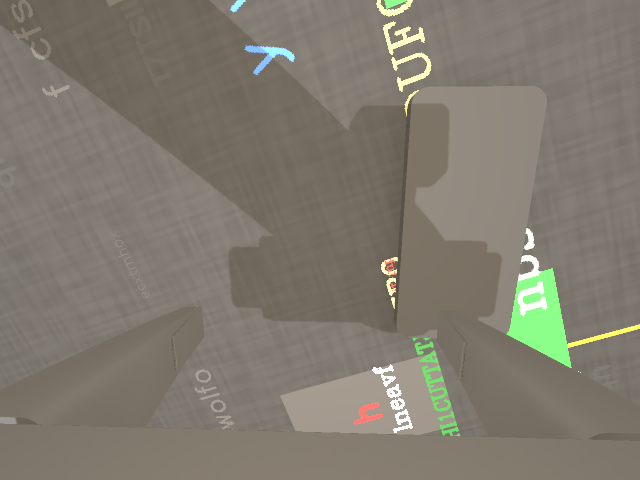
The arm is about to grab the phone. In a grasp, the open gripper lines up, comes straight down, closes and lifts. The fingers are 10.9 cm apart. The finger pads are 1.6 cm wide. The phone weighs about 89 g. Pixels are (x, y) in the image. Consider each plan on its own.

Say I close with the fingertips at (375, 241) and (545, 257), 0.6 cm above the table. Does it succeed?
Yes

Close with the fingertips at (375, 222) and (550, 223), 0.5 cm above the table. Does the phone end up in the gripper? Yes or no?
Yes

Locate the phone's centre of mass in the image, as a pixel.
(461, 223)

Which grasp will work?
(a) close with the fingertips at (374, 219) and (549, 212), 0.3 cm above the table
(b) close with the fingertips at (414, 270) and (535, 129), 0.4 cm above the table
(a)

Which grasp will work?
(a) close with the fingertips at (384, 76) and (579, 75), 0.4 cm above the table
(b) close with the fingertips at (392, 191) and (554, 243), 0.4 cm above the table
(b)

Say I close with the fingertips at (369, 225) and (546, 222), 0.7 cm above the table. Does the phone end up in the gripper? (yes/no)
yes

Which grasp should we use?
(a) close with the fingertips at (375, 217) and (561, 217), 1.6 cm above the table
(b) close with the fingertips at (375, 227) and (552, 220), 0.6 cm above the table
(b)
